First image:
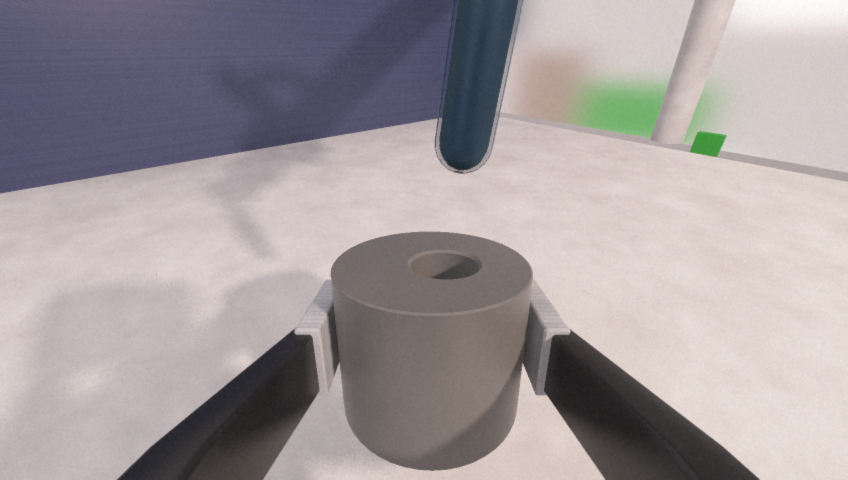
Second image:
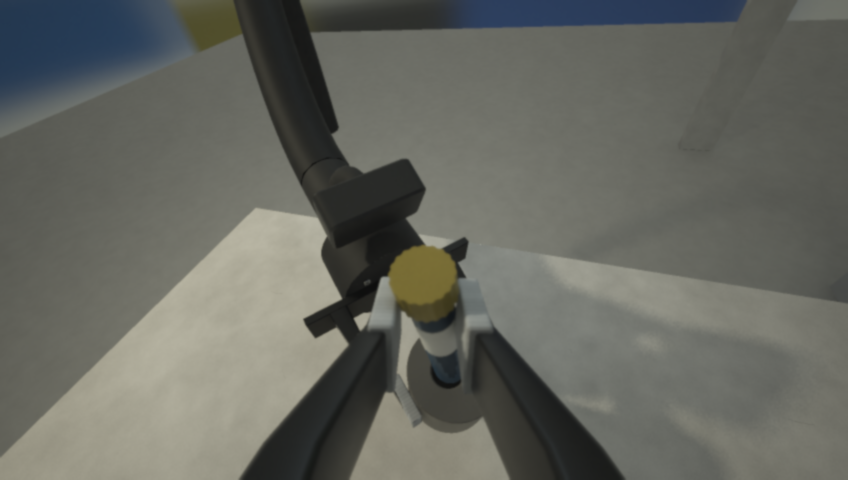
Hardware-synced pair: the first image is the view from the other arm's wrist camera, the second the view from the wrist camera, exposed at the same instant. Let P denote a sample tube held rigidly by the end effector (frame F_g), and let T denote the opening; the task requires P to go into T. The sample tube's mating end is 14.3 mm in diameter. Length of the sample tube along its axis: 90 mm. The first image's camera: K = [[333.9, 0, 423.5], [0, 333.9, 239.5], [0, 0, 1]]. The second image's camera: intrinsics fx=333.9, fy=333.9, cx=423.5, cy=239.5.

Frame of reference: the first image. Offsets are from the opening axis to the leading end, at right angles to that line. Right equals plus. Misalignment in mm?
3.0 mm

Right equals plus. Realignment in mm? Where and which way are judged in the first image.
-3.0 mm

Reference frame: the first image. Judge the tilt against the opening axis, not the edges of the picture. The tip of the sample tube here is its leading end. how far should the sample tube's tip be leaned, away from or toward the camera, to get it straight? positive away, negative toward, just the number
-5°

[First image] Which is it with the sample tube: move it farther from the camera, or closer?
Move it closer to the camera, 5.0 mm.

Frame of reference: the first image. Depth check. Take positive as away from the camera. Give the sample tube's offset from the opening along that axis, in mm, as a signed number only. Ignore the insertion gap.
+5.0

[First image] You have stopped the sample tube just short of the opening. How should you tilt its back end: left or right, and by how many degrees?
Left, 8°

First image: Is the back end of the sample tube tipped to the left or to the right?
right

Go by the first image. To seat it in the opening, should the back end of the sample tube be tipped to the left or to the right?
left
